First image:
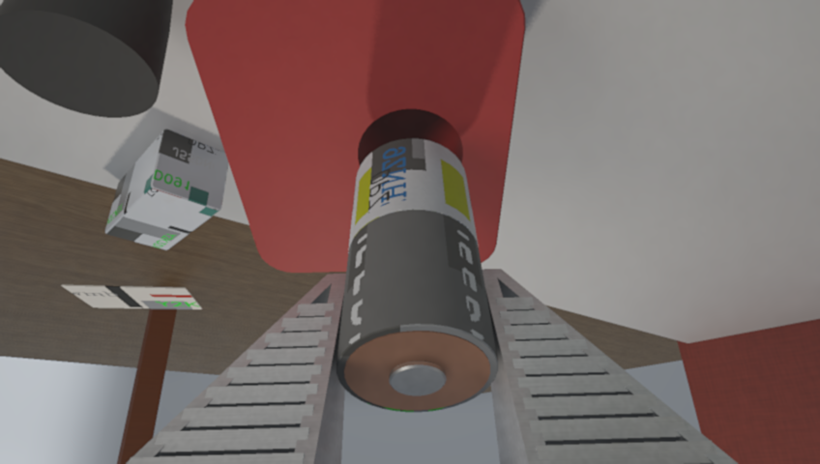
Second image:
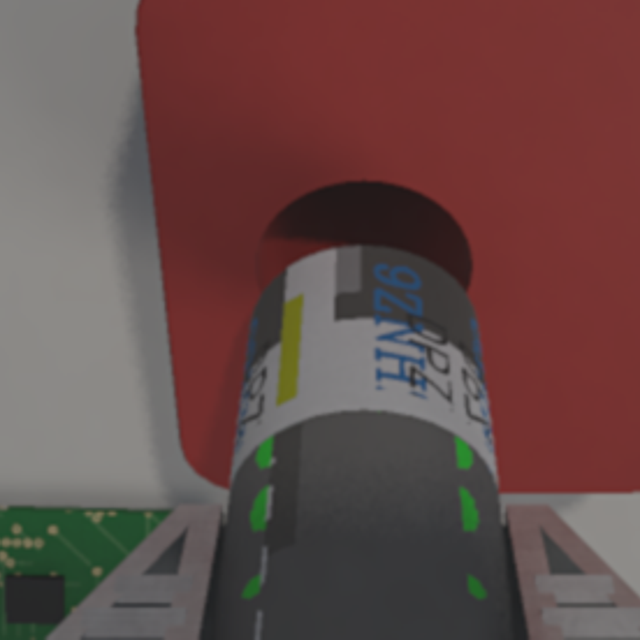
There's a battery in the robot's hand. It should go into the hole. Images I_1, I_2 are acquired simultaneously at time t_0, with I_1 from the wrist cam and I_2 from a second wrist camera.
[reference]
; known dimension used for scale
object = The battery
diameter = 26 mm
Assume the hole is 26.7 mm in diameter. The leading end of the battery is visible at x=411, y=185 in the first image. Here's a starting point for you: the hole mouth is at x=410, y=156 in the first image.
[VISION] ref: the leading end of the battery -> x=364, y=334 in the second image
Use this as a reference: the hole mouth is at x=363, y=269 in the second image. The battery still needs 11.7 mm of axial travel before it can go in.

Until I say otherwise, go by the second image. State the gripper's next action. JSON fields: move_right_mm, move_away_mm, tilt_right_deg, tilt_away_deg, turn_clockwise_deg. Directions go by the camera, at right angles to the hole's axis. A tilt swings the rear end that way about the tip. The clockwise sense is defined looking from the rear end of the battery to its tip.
{"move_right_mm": 0.0, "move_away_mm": 0.2, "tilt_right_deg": 0, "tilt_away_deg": 0, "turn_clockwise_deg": 0}

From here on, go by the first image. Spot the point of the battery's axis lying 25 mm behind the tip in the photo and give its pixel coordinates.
x=413, y=262

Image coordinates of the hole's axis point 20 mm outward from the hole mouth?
x=411, y=207

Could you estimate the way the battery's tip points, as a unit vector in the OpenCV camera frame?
[-0.02, -0.68, 0.73]

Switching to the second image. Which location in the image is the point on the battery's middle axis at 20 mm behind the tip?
x=364, y=473

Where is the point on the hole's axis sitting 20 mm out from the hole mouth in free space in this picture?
x=364, y=389

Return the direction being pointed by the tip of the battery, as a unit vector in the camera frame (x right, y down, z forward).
[0.00, -0.51, 0.86]

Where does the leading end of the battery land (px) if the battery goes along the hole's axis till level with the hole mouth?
x=363, y=268

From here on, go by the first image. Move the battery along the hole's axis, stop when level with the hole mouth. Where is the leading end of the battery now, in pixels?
x=410, y=157
